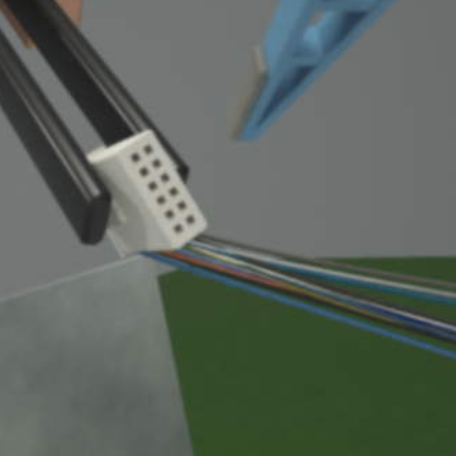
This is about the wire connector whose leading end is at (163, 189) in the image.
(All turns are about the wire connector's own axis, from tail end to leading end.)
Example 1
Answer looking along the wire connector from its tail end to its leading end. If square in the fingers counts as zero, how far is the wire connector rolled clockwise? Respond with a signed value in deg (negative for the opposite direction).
14
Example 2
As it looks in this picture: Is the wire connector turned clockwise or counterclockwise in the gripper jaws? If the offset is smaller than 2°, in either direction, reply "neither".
counterclockwise
